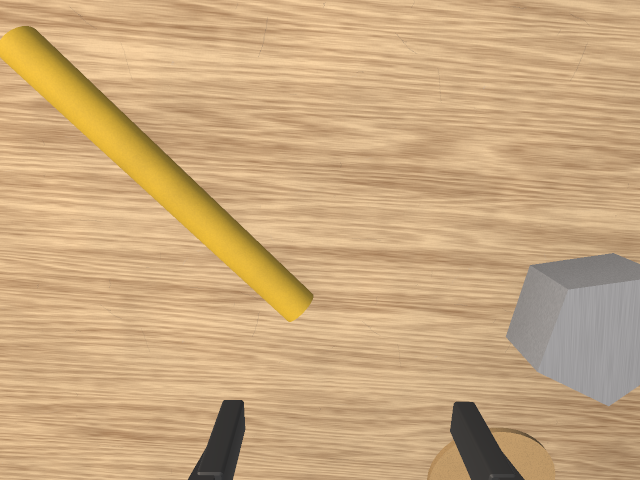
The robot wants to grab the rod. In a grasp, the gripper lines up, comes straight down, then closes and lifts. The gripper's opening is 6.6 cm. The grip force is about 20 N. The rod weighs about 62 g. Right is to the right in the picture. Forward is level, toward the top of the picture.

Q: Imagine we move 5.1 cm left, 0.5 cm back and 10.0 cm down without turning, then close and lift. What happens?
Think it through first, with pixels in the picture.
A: Open fingertips: [190, 296] and [304, 297]
Their height above the table: 1.0 cm
Way in: a finger hits the rod at [304, 309].
Answer: A finger hits the rod on the way in.
